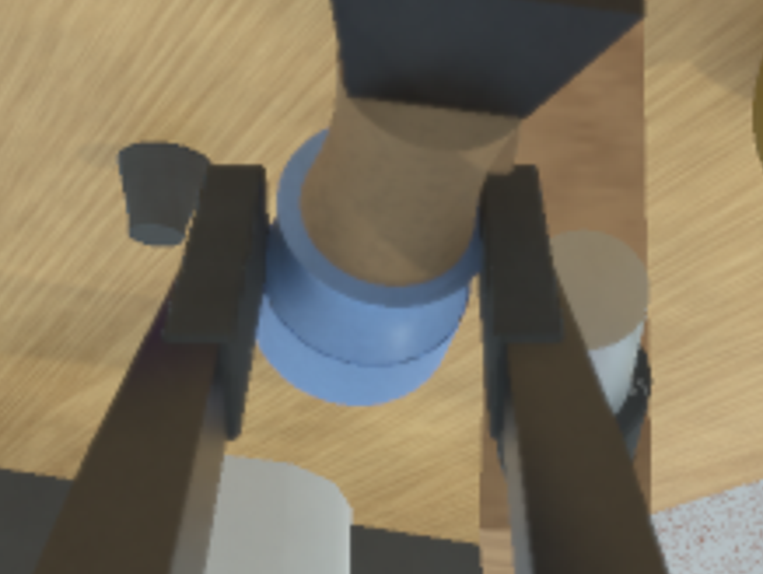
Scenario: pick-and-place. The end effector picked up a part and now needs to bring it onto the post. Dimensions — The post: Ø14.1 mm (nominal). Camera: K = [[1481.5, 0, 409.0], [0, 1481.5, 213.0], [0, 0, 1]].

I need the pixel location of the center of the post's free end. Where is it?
[584, 288]
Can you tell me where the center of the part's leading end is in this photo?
[351, 313]
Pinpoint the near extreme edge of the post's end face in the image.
[591, 349]
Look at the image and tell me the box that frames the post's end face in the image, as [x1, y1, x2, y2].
[520, 230, 649, 349]
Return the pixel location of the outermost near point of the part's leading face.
[357, 407]
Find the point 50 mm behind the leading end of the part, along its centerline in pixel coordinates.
[455, 13]
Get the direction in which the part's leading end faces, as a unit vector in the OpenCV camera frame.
[-0.20, 0.53, 0.82]
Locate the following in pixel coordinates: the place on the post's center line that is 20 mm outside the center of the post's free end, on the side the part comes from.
[593, 212]
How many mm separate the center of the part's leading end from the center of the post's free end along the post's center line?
3.2 mm
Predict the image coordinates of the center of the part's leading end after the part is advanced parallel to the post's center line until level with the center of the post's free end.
[354, 324]
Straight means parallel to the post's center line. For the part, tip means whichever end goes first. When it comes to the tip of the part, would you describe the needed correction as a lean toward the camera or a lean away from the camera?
Away
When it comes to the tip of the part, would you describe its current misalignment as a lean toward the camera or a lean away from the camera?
Toward
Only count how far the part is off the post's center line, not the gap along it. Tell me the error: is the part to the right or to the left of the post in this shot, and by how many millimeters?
To the left, 25.3 millimeters
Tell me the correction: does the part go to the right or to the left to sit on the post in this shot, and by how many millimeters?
To the right, 25.3 millimeters
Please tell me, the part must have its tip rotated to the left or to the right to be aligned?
To the right.
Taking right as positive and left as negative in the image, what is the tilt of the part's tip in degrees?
-15°
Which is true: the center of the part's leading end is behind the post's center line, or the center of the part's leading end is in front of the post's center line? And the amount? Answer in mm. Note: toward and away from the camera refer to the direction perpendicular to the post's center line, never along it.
In front, 2.2 mm
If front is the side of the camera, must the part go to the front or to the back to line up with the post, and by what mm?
To the back, 2.2 mm.
